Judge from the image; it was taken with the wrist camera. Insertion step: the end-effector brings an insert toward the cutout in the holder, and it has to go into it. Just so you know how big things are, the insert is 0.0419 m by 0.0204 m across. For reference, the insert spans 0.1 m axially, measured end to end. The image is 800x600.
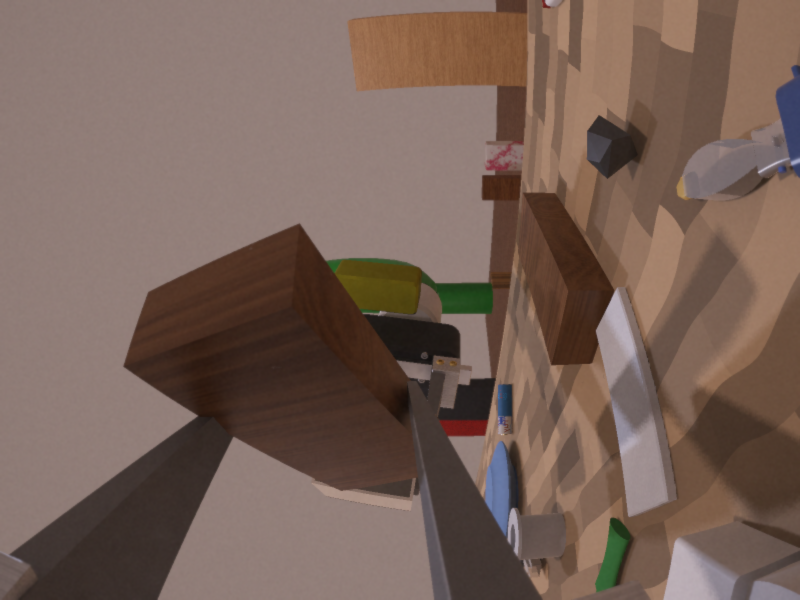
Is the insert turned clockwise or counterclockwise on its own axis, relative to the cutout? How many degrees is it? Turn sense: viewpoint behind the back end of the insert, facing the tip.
16° counterclockwise
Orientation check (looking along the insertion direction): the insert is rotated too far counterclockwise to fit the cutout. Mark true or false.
True
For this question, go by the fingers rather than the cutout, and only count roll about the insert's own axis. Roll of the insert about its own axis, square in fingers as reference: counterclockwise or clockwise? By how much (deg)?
2° counterclockwise
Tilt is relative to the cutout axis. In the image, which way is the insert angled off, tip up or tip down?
Tip down
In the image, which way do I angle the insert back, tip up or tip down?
Tip up
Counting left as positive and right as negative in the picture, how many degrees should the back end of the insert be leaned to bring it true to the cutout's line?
-19°
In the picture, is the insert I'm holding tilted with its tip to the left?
No
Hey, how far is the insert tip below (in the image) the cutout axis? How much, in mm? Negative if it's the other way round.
2.5
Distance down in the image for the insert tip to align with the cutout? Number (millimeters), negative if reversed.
-2.5
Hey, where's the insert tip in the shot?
(389, 456)
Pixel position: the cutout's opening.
(365, 467)
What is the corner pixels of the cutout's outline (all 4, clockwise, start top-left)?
(325, 437), (416, 452), (409, 497), (314, 480)
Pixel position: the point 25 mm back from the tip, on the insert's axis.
(362, 435)
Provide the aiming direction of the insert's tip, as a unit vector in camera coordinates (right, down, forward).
[0.35, 0.59, 0.73]
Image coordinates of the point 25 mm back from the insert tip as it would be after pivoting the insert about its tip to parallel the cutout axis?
(387, 438)
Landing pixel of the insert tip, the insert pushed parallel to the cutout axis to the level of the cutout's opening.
(391, 472)
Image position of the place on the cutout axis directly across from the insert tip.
(359, 450)
